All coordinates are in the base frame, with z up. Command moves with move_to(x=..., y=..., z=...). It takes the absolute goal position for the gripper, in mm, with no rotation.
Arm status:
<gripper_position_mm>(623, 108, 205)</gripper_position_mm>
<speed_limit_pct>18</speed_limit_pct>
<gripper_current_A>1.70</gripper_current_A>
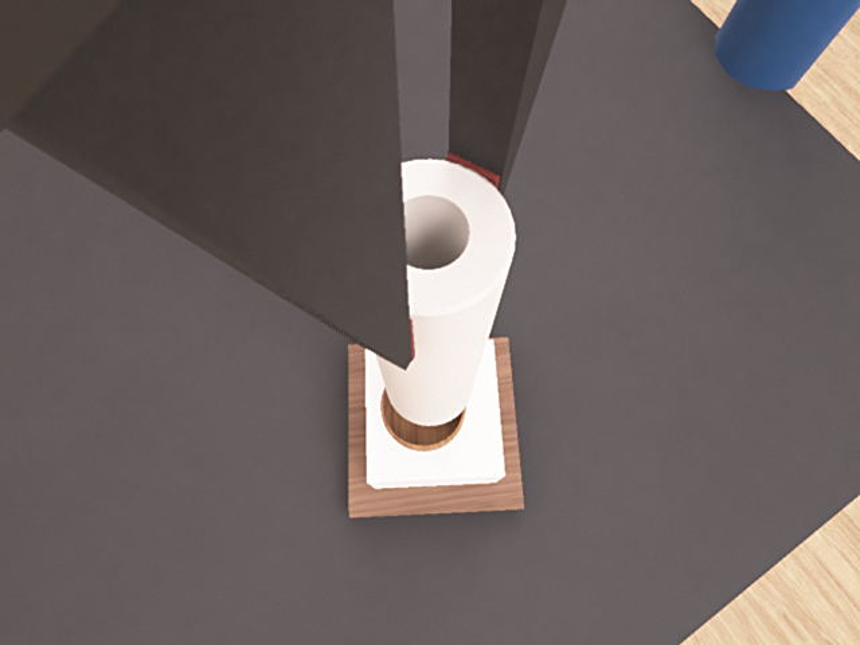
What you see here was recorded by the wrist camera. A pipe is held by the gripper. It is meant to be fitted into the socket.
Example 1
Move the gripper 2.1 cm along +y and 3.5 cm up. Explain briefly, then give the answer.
Now at (623, 108, 205)
Move by (0, 21, 35)
x: 623 + 0 = 623
y: 108 + 21 = 129
z: 205 + 35 = 240
Answer: move_to(x=623, y=129, z=240)
